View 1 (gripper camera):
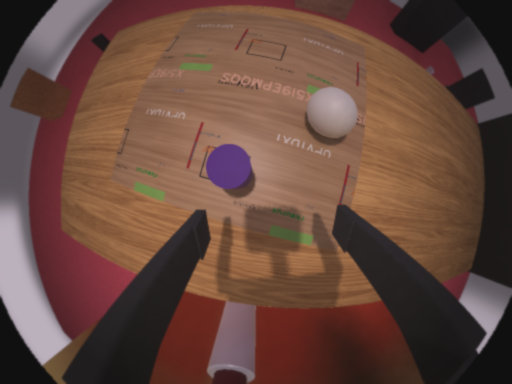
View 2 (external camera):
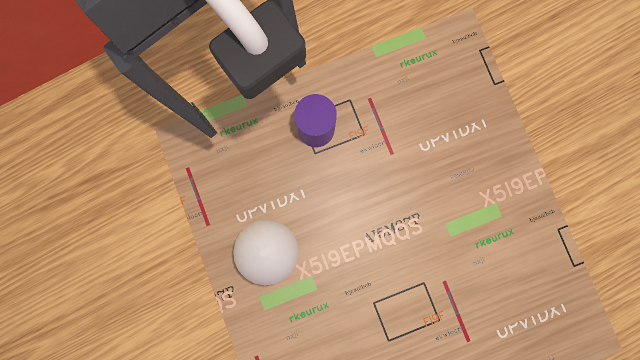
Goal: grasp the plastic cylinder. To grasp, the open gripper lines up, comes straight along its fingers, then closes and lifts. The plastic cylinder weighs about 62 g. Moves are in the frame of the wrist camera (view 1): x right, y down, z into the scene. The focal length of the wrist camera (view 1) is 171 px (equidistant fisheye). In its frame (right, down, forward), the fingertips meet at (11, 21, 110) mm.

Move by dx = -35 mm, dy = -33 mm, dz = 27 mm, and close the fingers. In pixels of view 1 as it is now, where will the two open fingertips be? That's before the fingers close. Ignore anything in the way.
(178, 179) and (279, 175)

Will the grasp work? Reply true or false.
false

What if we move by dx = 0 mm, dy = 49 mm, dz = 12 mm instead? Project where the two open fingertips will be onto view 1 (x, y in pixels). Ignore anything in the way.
(216, 280) and (322, 275)
